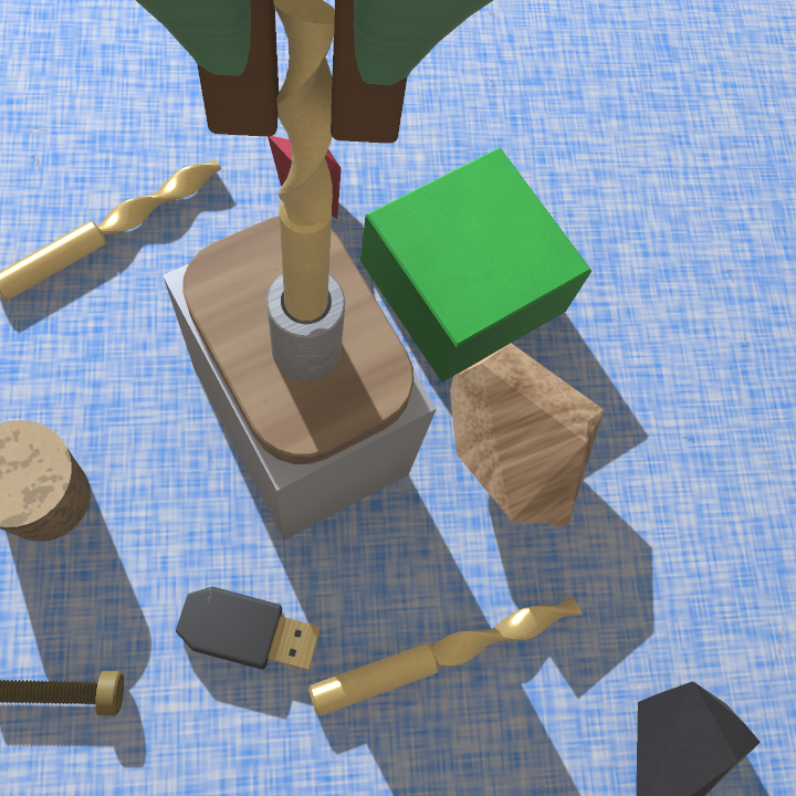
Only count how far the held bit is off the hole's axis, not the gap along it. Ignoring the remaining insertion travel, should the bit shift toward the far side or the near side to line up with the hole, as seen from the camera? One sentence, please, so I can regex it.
It should shift toward the far side.
